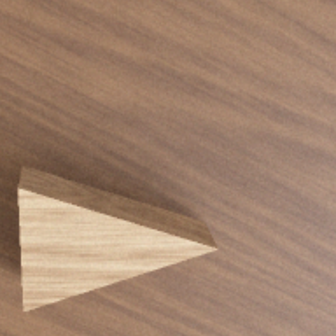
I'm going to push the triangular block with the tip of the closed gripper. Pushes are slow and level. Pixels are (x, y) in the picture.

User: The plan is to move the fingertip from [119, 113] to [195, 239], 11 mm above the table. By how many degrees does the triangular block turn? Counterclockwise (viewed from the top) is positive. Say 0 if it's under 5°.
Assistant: -18
